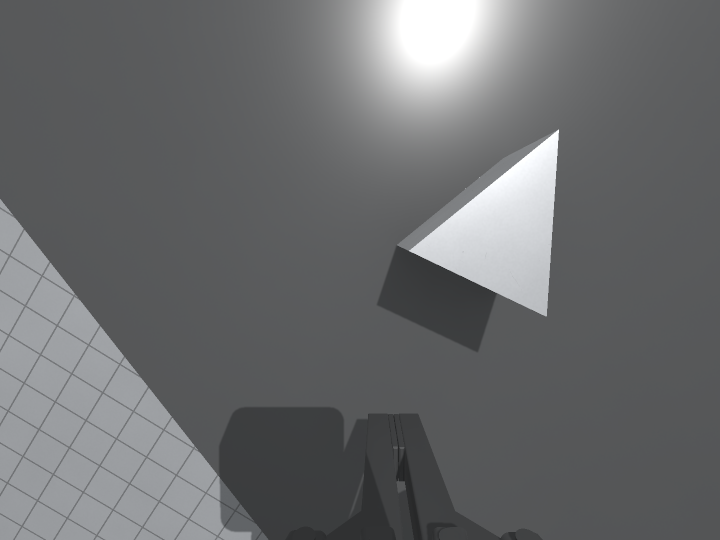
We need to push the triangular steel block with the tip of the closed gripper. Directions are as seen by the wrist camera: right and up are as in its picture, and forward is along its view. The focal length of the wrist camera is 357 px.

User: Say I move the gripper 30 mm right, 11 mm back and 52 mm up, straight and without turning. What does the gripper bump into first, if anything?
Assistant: The triangular steel block

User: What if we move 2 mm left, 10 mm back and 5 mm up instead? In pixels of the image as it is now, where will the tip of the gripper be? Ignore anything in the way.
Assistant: [389, 425]

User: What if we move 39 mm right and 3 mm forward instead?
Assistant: [501, 424]

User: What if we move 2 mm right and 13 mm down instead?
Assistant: [397, 464]
